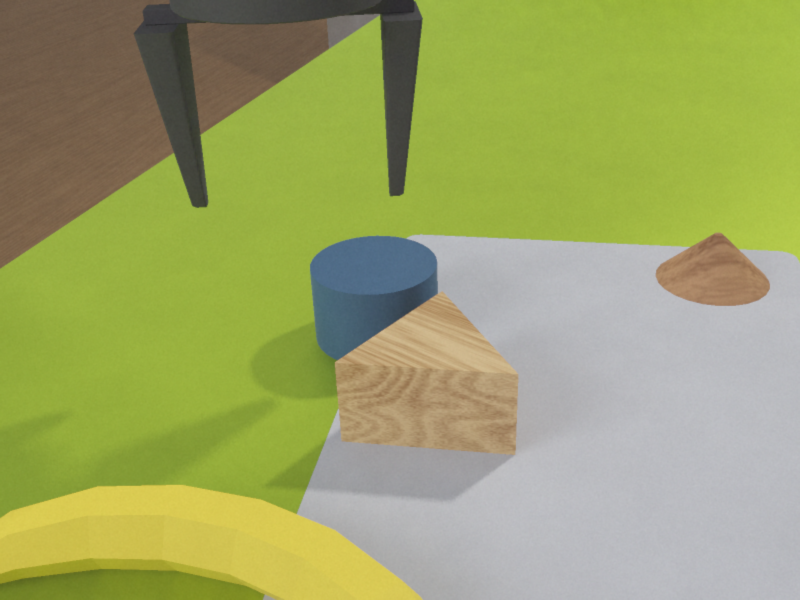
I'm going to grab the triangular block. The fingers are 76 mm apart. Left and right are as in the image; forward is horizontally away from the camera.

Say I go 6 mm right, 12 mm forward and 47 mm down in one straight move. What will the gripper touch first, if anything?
The cylinder
